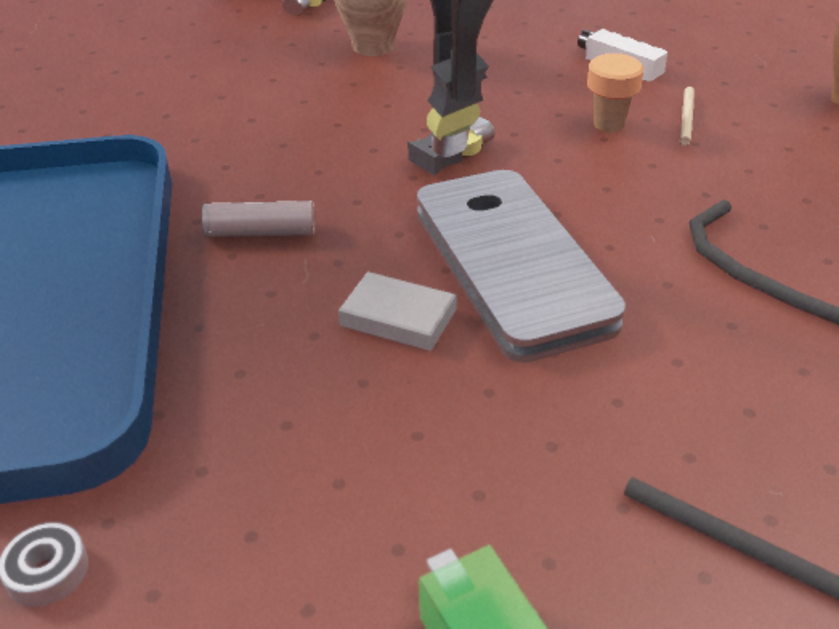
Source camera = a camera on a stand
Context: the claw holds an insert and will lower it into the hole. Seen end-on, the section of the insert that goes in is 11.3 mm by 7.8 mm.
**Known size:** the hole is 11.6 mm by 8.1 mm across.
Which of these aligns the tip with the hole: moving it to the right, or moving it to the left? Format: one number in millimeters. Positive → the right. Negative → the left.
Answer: 11
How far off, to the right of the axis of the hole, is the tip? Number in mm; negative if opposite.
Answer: -11
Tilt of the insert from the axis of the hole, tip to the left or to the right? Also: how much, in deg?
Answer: Left, 6°
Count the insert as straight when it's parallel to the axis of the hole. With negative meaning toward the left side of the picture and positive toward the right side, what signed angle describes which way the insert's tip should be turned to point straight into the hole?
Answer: +6°
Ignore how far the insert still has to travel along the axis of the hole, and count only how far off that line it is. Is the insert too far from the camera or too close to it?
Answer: Too close to the camera, by 7 mm.
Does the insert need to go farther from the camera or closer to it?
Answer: Farther from the camera, by 7 mm.
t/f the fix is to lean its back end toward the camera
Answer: false
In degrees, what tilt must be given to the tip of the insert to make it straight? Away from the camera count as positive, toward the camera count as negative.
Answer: -15°
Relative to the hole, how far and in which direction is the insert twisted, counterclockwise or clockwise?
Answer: It's twisted 13° counterclockwise.
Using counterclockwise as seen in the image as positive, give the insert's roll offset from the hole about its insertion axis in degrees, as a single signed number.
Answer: 13
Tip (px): [449, 145]
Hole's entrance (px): [484, 202]
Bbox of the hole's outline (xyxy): [466, 194, 501, 211]
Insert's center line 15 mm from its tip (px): [454, 109]
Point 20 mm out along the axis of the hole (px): [486, 149]
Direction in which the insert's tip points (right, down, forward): [-0.09, 0.58, 0.81]
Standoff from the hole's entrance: 25 mm
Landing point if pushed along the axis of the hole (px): [449, 214]
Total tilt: 16°
